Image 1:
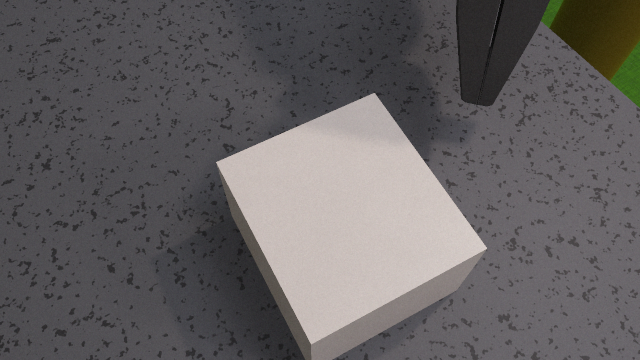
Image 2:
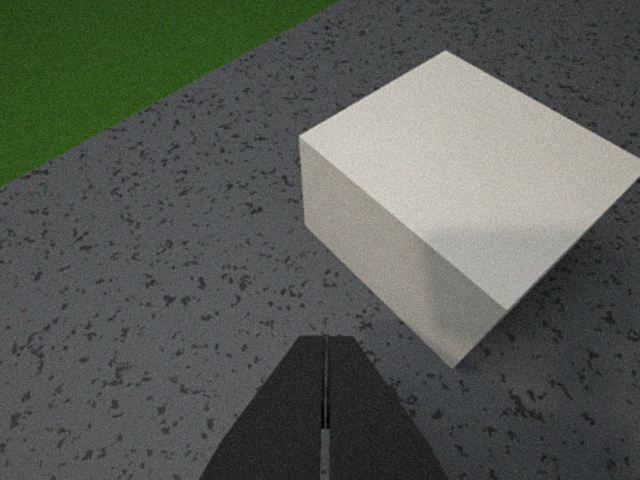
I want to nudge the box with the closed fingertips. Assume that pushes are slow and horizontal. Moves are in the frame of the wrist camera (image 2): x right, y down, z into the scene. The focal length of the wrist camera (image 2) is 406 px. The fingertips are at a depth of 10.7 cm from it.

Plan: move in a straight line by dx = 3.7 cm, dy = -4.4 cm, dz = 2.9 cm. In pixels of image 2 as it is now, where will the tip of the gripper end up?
[435, 189]

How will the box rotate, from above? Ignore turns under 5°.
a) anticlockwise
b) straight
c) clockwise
b

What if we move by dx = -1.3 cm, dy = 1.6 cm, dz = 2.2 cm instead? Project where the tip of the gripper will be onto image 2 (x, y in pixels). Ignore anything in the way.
[283, 375]

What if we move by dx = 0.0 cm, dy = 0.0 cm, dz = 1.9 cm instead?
[325, 327]

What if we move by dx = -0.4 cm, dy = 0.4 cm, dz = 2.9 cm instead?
[313, 332]

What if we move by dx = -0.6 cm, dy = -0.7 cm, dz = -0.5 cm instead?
[301, 321]
